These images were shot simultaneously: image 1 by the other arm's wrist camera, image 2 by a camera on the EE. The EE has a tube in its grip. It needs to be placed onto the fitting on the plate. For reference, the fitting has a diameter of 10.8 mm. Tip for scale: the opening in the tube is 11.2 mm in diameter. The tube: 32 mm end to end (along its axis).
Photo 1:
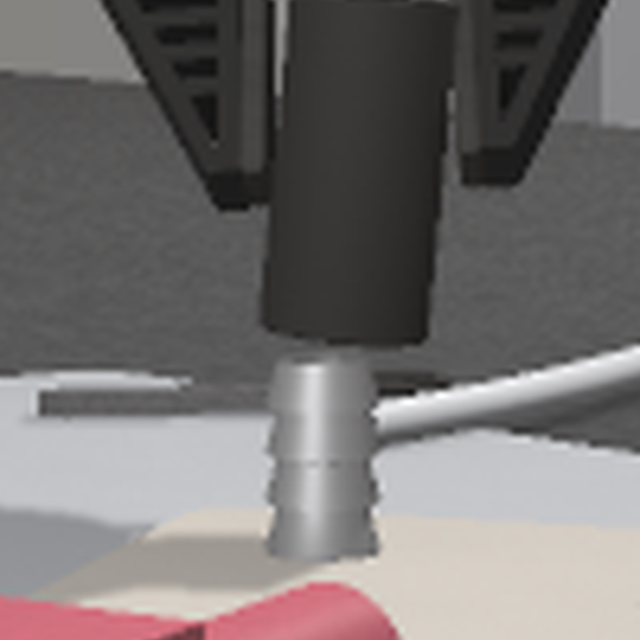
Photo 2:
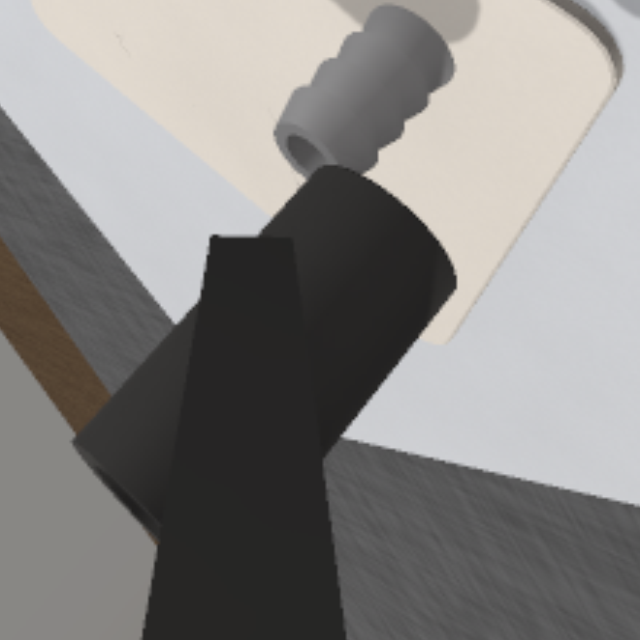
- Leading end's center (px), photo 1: (343, 332)
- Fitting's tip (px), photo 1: (323, 359)
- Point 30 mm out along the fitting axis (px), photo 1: (324, 35)
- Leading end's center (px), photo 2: (384, 228)
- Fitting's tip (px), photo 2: (307, 156)
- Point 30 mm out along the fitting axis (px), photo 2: (88, 391)
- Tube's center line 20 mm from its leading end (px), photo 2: (243, 397)
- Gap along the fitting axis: 1.4 mm
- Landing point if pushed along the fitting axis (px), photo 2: (393, 218)
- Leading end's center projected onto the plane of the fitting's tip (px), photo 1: (342, 346)
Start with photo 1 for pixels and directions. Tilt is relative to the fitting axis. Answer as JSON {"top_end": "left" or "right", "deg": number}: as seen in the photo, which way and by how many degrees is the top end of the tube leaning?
{"top_end": "right", "deg": 5}
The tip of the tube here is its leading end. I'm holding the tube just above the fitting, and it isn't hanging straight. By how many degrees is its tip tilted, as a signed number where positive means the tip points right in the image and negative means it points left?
-5°
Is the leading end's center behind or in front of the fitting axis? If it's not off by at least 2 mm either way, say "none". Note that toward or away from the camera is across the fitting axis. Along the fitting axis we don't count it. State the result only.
Behind
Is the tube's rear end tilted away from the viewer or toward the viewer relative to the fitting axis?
Toward
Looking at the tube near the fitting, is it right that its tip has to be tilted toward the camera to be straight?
Yes
